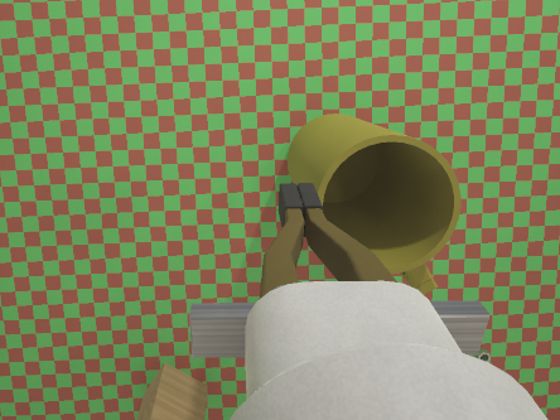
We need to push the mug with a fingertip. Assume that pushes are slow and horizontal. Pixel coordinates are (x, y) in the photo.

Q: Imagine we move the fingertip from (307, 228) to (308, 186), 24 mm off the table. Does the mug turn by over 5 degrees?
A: Yes
